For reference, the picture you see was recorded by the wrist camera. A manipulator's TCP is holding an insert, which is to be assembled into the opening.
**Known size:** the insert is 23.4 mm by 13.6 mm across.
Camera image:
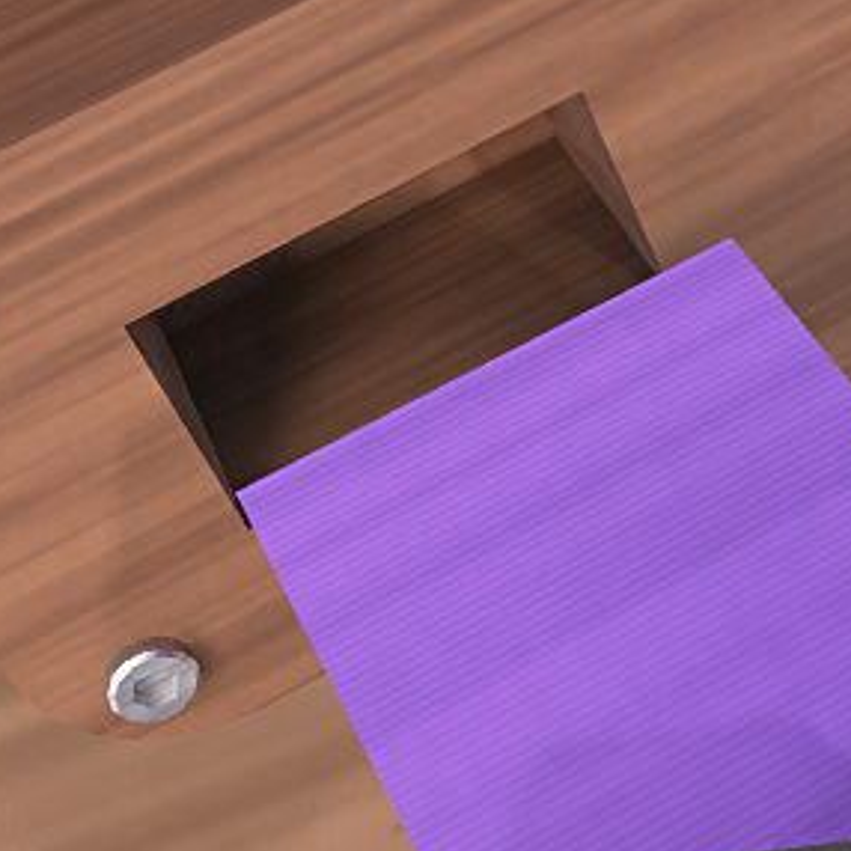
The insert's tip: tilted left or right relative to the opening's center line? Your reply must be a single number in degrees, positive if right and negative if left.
-2

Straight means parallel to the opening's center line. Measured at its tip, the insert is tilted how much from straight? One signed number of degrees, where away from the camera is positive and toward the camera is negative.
-4°

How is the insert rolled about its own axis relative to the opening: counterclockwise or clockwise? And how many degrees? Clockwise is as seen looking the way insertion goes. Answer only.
clockwise, 2 degrees

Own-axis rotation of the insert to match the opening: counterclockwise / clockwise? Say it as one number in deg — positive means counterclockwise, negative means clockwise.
2

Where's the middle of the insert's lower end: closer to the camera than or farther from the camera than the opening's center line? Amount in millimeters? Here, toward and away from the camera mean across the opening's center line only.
0 mm

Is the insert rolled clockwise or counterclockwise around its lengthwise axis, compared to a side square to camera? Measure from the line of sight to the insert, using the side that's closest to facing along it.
clockwise

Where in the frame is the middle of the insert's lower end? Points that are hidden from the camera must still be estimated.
[537, 469]

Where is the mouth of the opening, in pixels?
[413, 313]

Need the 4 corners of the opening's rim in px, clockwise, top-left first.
[123, 326], [582, 91], [675, 301], [249, 530]

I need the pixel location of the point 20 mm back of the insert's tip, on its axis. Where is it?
[725, 759]

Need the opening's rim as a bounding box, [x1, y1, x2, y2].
[123, 91, 675, 530]

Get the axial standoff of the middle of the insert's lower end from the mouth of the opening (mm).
15 mm

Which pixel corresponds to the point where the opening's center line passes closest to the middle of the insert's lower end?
[512, 484]

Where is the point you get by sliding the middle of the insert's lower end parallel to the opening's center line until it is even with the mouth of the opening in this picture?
[436, 300]
